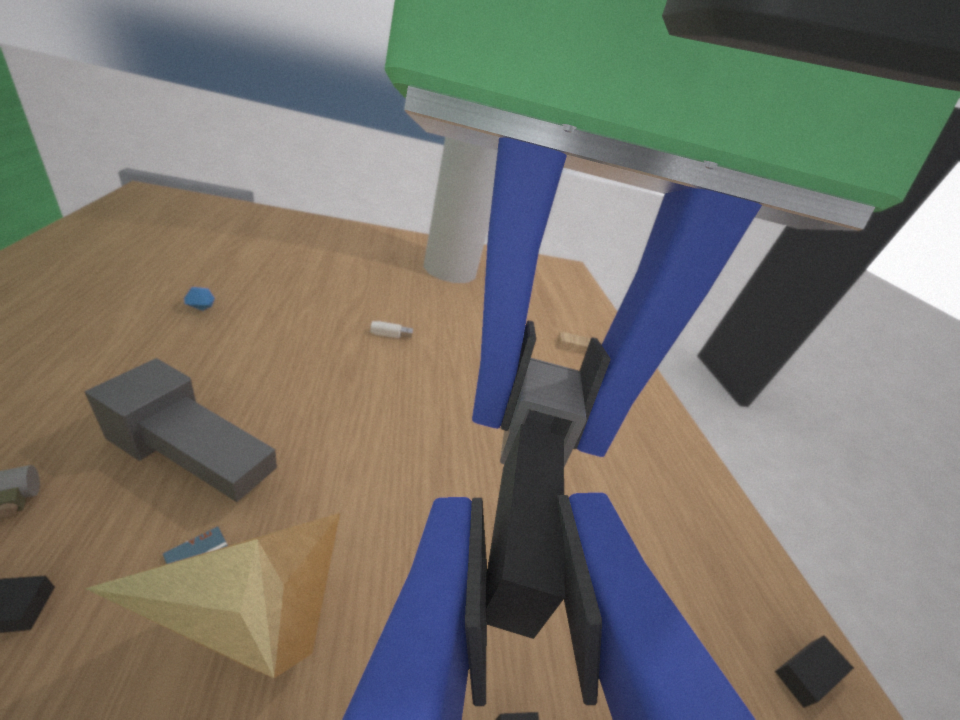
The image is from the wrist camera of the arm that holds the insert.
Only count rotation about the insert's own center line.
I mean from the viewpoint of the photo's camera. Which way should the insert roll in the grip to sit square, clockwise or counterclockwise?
counterclockwise
